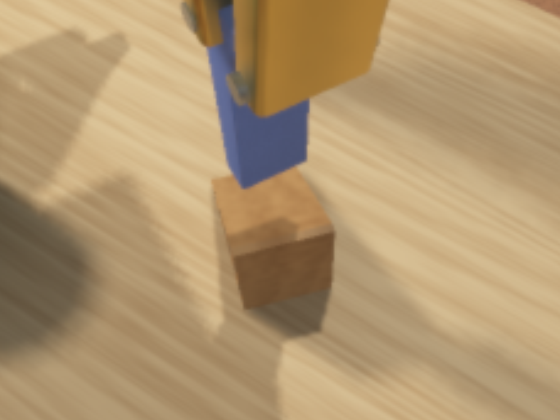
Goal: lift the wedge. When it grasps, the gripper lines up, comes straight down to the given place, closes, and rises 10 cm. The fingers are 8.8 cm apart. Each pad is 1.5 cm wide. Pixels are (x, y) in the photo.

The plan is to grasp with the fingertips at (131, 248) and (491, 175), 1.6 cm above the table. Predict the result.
It's held firmly, and lifts cleanly.
